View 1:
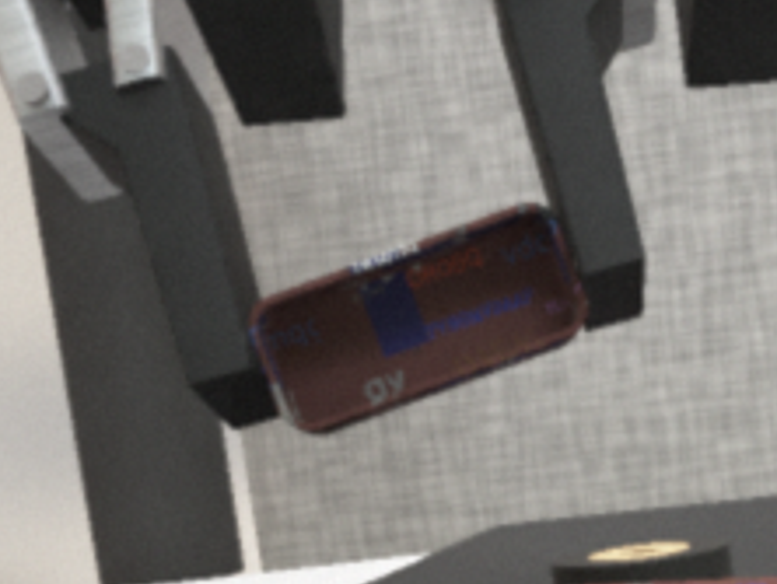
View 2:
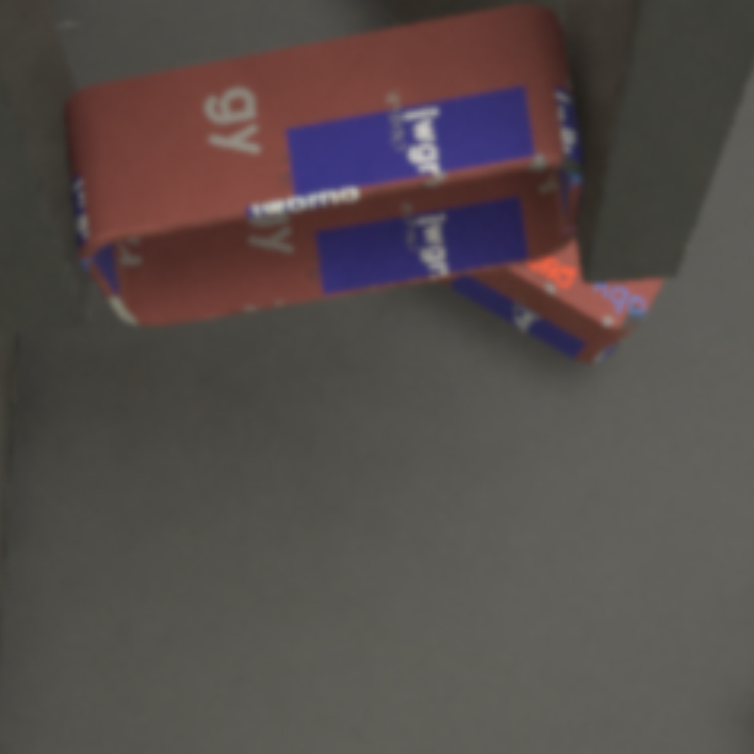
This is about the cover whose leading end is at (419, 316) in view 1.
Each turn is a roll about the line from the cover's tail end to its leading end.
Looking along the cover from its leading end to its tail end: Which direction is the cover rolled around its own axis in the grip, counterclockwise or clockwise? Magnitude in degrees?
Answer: 5 degrees counterclockwise
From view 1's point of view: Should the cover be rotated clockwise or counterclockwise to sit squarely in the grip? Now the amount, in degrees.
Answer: 5 degrees clockwise
